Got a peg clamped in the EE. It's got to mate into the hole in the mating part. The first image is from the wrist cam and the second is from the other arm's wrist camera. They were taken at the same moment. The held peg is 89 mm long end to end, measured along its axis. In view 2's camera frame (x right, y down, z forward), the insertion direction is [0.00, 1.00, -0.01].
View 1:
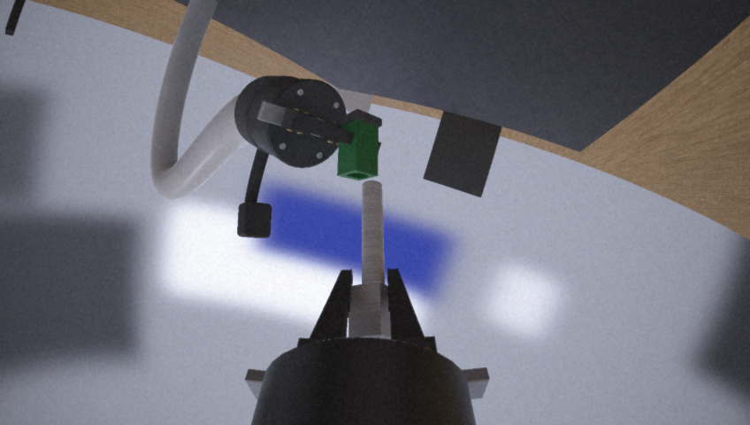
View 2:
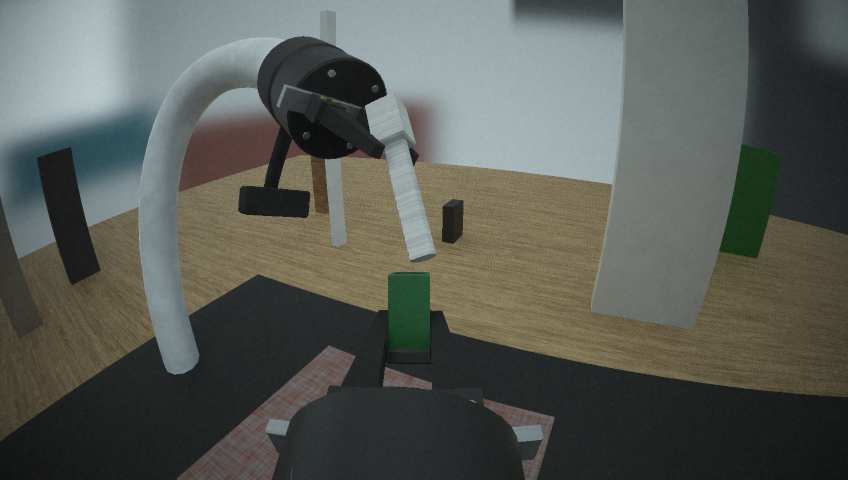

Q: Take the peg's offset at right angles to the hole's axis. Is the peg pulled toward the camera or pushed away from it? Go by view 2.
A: pushed
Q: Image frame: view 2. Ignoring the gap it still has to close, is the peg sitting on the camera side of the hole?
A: No
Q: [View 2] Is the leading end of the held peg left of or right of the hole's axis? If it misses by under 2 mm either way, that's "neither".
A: right
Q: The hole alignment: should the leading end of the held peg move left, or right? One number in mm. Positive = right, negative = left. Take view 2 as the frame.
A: -5.9
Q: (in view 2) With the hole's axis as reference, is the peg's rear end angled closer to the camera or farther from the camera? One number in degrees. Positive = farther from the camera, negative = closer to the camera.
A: 17
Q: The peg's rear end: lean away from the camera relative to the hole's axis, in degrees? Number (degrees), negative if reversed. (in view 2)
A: 17
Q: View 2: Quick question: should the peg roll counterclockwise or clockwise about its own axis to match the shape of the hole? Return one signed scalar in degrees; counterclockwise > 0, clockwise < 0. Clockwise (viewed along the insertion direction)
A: 18
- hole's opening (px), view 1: (357, 176)
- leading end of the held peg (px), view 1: (371, 186)
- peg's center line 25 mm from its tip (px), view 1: (372, 223)
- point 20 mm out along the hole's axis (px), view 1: (356, 209)
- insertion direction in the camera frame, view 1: [0.01, -0.99, 0.14]
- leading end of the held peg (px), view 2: (423, 258)
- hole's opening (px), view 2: (410, 273)
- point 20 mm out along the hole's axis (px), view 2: (410, 227)
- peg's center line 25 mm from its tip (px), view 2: (410, 208)
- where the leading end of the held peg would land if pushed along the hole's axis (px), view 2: (423, 272)
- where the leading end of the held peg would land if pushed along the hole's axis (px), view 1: (371, 175)
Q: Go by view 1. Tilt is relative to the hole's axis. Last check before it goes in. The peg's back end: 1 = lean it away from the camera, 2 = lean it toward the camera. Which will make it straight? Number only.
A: 1
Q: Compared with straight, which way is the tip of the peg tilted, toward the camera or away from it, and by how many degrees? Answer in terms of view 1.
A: Away from the camera, 22°
